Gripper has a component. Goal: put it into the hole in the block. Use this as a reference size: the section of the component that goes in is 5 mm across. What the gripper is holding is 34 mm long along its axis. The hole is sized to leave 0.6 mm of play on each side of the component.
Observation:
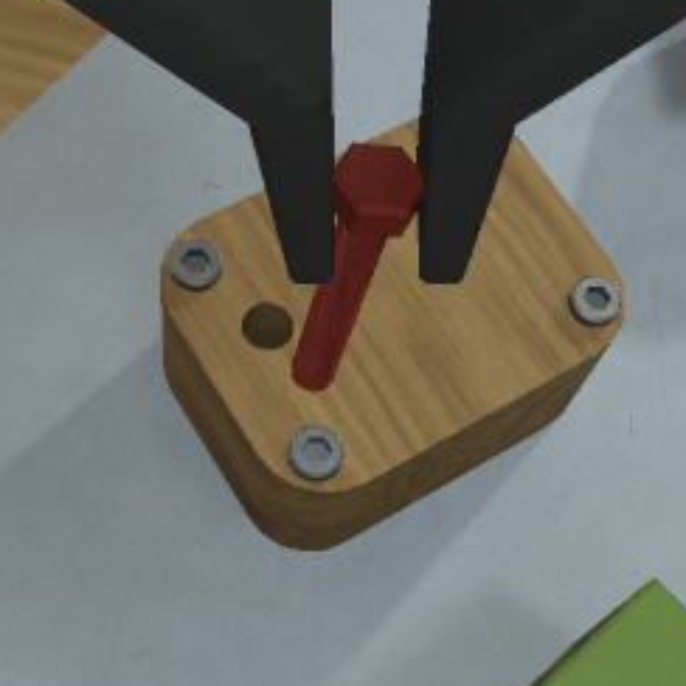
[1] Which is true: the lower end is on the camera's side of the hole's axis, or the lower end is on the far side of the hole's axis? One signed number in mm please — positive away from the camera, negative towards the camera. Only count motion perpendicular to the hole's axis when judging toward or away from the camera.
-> -8.0
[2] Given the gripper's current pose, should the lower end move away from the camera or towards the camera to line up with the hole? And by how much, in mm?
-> 8.0 mm away
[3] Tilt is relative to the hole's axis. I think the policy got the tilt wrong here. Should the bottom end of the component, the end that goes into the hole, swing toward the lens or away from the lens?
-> away
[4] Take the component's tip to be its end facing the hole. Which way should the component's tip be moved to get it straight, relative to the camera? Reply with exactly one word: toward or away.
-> away
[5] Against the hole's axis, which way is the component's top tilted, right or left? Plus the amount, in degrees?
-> 4° right
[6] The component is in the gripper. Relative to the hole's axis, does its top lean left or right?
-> right
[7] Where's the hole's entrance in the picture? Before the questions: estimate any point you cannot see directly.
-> [267, 326]
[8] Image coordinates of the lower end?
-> [311, 373]
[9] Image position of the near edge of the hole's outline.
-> [263, 349]
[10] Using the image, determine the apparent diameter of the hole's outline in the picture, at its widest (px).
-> 53
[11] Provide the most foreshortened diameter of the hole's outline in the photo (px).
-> 47
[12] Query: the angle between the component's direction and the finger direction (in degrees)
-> 15
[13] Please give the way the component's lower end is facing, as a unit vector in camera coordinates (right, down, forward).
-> [-0.20, 0.48, 0.85]
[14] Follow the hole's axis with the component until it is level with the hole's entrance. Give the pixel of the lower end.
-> [307, 396]
